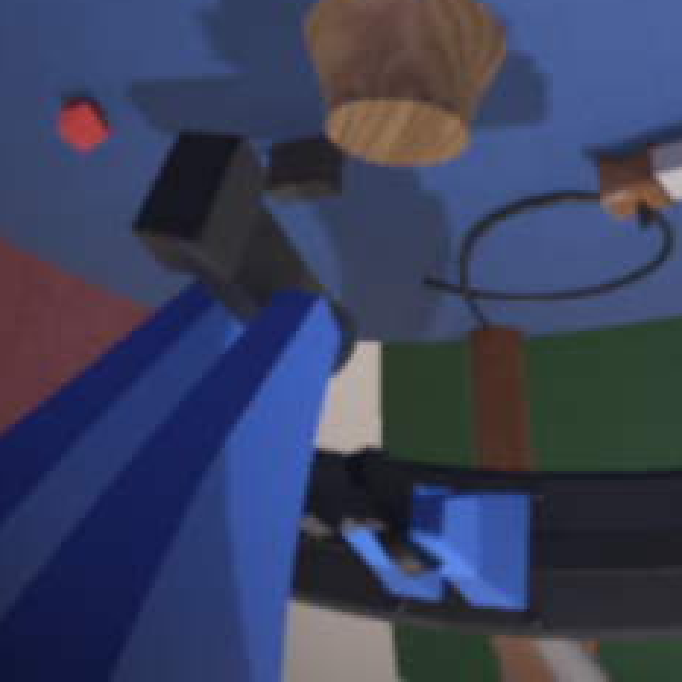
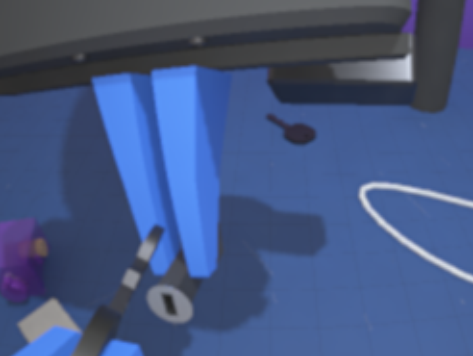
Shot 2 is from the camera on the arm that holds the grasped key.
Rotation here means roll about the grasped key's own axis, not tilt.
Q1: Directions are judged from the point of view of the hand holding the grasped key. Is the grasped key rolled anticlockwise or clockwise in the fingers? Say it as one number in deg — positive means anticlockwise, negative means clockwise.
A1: -30
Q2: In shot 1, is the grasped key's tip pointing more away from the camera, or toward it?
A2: Toward
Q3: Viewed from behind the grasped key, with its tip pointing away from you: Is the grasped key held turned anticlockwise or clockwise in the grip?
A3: Clockwise
